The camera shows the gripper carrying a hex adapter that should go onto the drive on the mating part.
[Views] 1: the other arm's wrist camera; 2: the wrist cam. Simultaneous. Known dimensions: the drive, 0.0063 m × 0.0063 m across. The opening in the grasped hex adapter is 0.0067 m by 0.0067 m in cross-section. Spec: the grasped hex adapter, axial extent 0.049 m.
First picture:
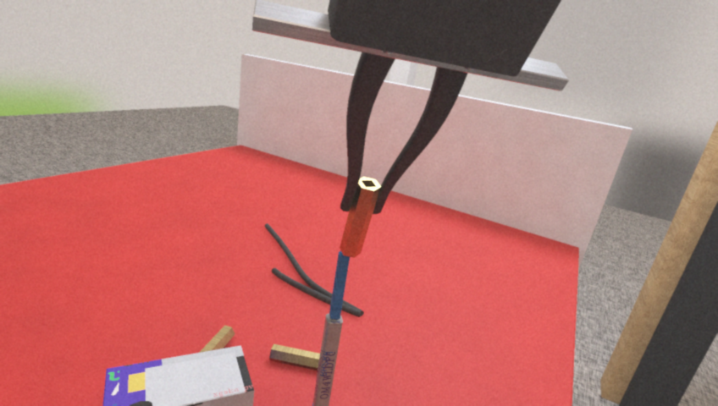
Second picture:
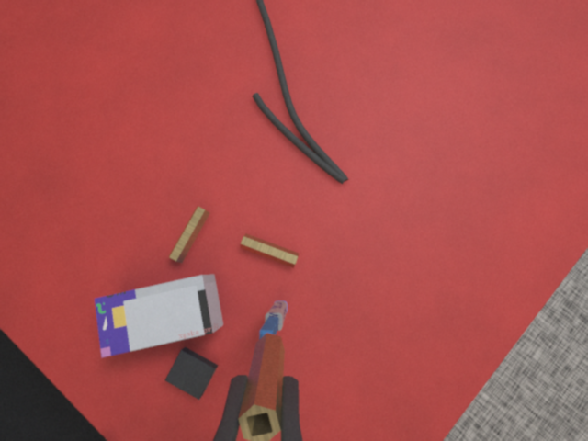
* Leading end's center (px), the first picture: [350, 250]
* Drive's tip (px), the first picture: [344, 252]
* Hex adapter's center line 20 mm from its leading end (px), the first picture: [357, 225]
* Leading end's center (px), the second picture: [270, 346]
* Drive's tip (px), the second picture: [265, 337]
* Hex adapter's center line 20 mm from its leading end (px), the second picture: [267, 370]
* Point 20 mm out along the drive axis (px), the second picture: [260, 348]
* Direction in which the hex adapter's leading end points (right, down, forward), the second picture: [0.00, -0.11, 0.99]
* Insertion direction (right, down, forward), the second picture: [0.01, 0.15, 0.99]
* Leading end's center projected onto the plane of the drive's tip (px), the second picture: [271, 344]
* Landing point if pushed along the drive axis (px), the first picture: [349, 254]
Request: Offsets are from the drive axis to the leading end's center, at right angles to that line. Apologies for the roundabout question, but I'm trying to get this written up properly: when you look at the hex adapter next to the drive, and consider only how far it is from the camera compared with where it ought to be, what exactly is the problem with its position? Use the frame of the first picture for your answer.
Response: It's too close to the camera
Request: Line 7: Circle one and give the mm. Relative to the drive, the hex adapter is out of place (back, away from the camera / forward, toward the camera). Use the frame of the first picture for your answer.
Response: Forward, toward the camera, 2 mm
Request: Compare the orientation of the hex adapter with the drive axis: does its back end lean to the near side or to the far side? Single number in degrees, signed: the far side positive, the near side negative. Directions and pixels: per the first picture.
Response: -14
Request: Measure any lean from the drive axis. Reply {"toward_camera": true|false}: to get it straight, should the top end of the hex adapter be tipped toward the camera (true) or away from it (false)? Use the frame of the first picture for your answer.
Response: {"toward_camera": false}
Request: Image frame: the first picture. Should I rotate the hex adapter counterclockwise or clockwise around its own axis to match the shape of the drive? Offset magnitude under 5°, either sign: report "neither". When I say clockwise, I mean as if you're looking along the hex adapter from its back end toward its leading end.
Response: Clockwise
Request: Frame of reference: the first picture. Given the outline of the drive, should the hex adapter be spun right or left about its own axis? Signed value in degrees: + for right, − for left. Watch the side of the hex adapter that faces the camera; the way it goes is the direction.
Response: -14
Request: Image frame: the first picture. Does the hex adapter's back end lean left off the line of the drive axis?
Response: No
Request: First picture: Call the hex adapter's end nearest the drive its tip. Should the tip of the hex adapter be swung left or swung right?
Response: It should be swung right.
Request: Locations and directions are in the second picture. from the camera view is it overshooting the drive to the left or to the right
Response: to the right
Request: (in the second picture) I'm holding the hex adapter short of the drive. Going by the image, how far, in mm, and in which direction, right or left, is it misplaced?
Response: 2 mm, right
